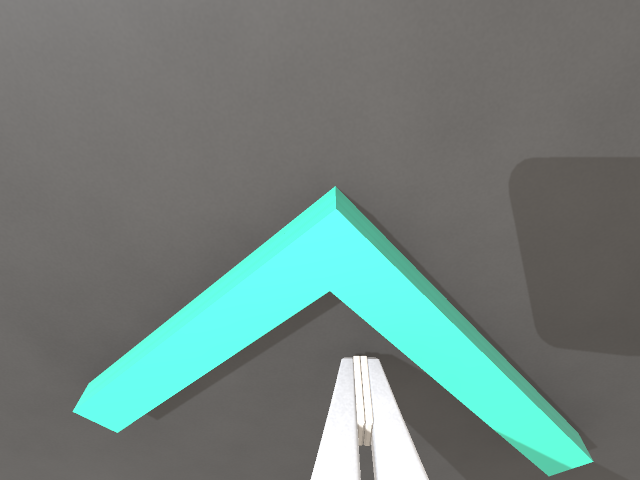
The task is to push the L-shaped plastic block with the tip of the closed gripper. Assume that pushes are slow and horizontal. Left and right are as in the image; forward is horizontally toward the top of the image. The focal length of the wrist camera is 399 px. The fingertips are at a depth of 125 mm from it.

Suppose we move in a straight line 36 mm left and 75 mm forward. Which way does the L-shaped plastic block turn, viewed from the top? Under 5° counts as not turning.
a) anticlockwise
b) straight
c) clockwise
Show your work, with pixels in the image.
The push goes from (359, 366) to (207, 132).
In the image, it goes mostly up.
The center of mass is at (353, 356).
The push's line passes through the center of mass.
Pushing up, through the center of mass, slides it with almost no turn.
Answer: b
